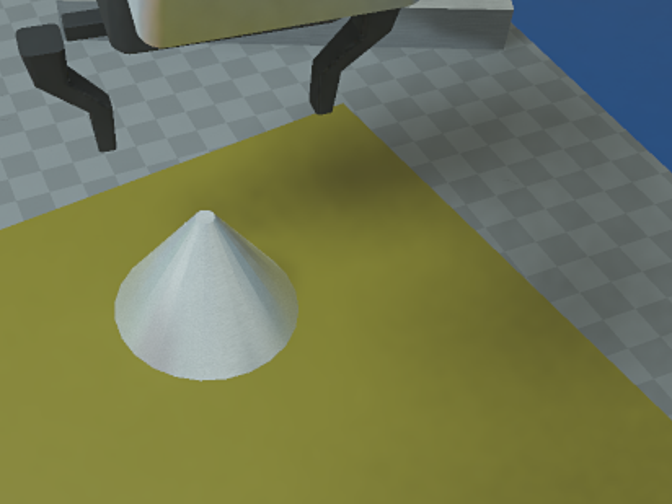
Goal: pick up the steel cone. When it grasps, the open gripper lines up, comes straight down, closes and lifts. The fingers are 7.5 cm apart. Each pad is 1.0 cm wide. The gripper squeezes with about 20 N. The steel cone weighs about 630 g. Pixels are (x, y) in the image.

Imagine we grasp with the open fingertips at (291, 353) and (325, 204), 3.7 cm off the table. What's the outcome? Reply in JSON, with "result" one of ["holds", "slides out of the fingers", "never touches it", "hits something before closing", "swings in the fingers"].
{"result": "never touches it"}
